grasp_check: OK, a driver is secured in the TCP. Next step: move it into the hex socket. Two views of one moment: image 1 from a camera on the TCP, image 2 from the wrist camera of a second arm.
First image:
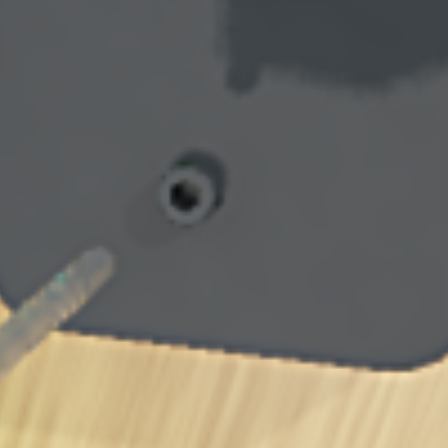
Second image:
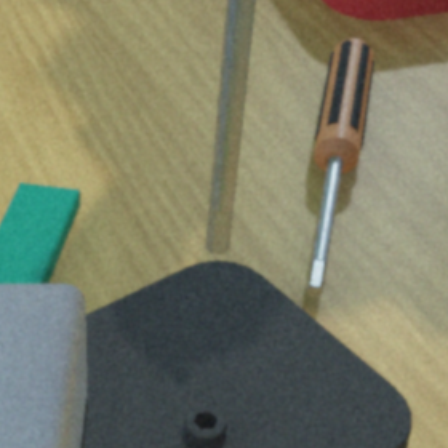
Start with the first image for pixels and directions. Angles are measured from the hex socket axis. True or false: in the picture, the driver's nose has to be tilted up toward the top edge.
False
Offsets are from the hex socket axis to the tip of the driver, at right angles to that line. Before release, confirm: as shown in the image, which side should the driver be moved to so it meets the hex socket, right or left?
Left
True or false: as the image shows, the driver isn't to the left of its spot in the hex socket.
True
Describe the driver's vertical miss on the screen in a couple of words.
Too far up
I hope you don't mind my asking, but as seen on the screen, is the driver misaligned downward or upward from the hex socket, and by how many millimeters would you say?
Upward, 1.3 mm
